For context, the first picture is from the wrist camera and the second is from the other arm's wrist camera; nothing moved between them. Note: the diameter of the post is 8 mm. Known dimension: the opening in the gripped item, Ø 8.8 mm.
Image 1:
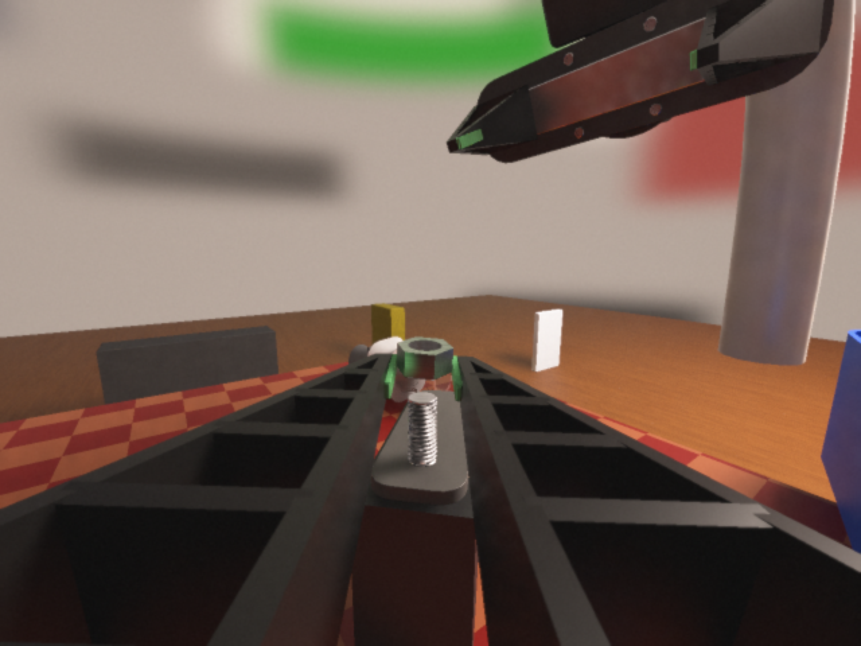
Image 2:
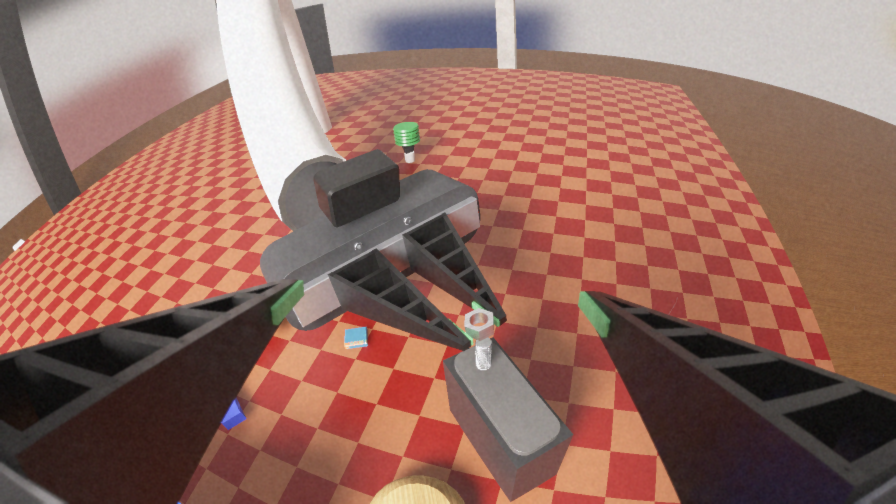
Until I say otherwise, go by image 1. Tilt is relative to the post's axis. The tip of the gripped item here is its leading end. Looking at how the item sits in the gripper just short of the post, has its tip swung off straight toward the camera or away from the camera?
Its tip has swung 4° away from the camera.

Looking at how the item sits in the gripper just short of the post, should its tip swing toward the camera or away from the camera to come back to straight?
Its tip should swing 4° toward the camera.

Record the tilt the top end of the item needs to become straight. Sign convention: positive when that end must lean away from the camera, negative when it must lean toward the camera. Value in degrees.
4°

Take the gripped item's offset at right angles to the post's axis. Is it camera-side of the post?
Yes.

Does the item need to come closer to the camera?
No.
